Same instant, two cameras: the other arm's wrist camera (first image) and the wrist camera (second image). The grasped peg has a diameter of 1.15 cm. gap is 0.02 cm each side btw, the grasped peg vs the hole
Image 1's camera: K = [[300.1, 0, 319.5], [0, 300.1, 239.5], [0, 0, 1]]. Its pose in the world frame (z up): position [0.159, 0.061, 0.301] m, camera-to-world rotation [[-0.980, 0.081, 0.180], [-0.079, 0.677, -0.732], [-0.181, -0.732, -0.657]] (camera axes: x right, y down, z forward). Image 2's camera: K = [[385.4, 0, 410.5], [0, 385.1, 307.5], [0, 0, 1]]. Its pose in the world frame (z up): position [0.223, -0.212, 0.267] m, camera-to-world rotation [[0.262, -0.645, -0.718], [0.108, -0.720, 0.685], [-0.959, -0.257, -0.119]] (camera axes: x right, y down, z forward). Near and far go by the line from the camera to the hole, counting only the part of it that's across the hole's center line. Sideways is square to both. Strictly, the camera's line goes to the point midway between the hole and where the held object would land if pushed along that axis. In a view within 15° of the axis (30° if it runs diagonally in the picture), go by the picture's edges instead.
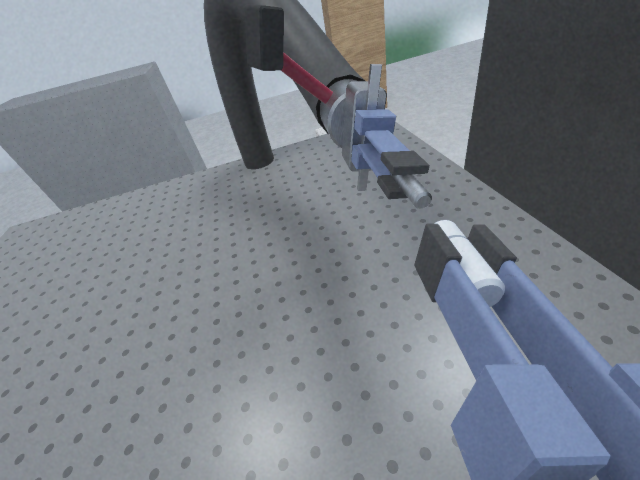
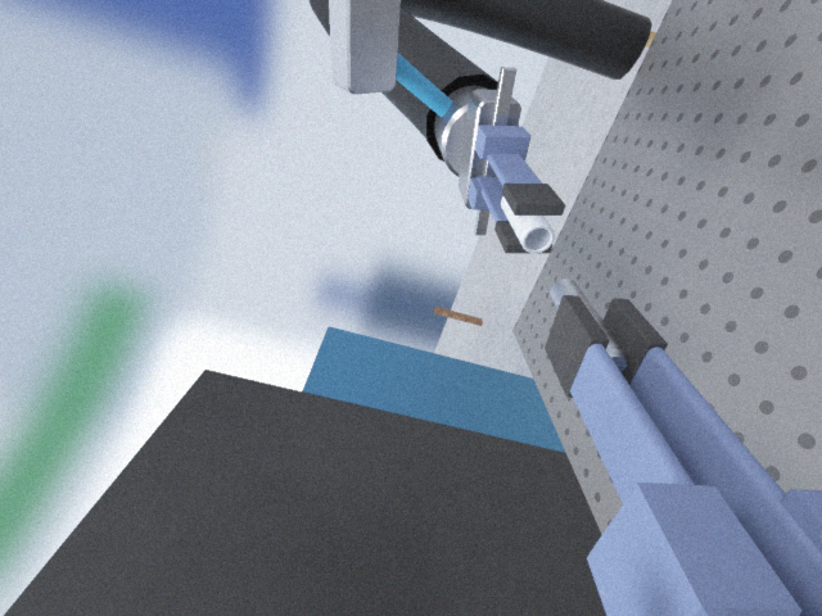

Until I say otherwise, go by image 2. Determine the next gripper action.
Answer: Swing the grasped peg's back end 8 deg further from the camera, pivoting on its tip. Move the grasped peg 2.0 mm to the right and 2.3 mm nearer to the camera. Then push it straight in.
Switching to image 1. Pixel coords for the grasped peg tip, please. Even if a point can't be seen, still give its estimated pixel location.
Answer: [423, 201]
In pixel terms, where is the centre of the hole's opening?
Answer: [441, 233]
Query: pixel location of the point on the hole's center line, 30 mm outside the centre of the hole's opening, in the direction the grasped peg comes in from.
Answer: [421, 205]
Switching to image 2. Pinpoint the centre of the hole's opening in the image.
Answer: [538, 239]
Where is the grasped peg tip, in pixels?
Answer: [562, 289]
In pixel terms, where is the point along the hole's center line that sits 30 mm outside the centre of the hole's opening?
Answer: [560, 276]
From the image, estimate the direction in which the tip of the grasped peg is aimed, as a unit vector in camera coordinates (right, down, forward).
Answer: [0.00, -0.55, 0.83]
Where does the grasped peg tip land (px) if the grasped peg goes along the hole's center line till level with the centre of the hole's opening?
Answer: [536, 245]
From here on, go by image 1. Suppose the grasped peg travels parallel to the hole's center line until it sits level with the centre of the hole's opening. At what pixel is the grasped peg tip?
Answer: [447, 233]
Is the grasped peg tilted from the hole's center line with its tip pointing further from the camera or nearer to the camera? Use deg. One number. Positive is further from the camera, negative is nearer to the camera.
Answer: 7
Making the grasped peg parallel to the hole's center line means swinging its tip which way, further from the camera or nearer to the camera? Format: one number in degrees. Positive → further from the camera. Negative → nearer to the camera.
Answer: -7
